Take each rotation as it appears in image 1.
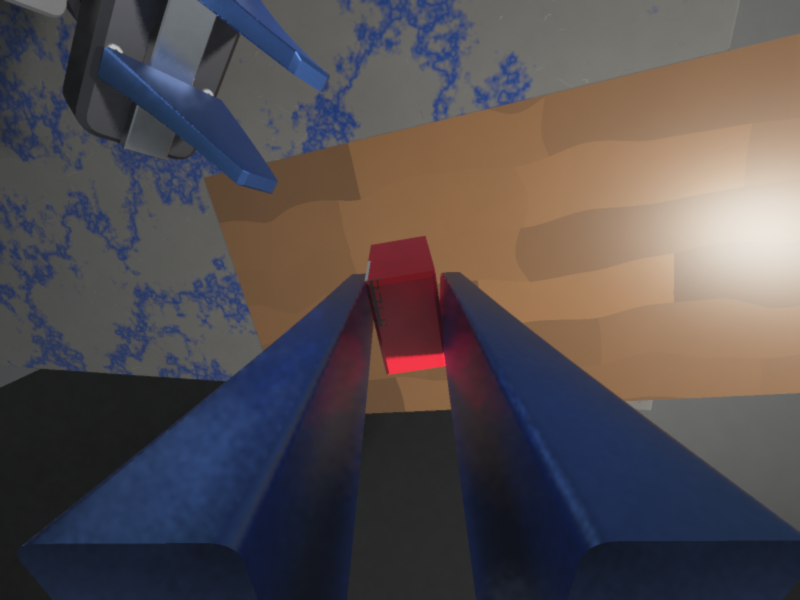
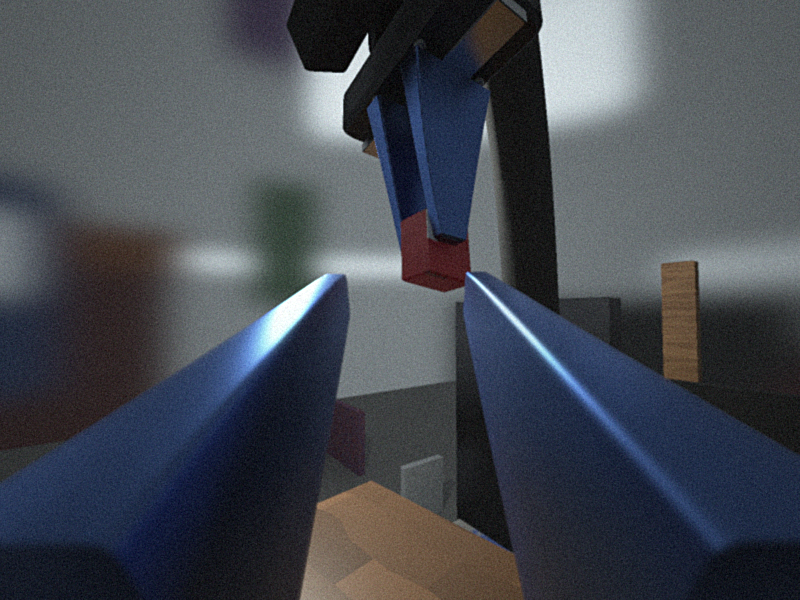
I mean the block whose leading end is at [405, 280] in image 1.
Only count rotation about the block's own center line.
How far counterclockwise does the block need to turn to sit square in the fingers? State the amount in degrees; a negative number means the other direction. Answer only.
-8
